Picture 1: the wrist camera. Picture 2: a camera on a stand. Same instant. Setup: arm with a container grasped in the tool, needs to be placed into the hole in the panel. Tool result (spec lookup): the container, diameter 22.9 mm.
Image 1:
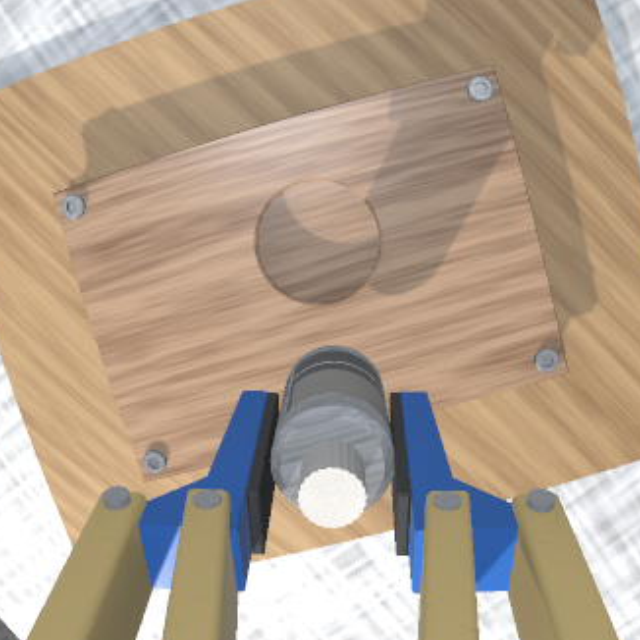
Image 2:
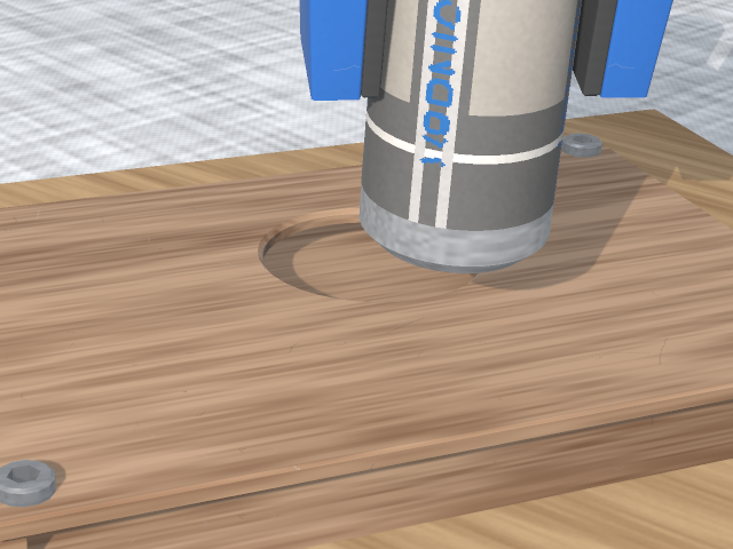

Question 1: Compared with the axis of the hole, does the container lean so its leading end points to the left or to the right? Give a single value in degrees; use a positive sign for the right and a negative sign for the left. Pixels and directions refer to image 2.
-2
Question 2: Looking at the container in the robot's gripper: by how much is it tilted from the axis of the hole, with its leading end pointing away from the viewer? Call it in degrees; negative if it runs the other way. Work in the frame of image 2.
3
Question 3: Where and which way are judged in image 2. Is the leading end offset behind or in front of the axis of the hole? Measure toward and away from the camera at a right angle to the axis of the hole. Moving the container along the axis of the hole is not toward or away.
in front
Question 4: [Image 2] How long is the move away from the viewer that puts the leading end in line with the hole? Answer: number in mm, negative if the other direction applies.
32.4
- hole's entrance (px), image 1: (317, 241)
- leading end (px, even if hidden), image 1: (334, 389)
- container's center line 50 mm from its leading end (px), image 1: (332, 482)
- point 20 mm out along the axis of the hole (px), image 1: (312, 247)
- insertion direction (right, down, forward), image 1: [0.00, -0.18, 0.98]
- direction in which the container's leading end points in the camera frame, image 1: [-0.02, -0.25, 0.97]
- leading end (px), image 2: (452, 235)
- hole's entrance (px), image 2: (371, 252)
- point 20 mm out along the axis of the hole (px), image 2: (377, 120)
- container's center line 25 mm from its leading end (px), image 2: (473, 40)
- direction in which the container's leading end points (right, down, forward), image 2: [-0.07, 0.88, 0.48]
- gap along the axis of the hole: 17.3 mm
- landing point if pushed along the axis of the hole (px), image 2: (444, 362)
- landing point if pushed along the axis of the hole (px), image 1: (336, 372)
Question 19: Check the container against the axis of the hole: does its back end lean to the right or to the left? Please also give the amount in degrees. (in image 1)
right, 1°
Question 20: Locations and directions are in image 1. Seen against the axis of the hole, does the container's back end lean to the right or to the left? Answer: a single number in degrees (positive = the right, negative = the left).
1
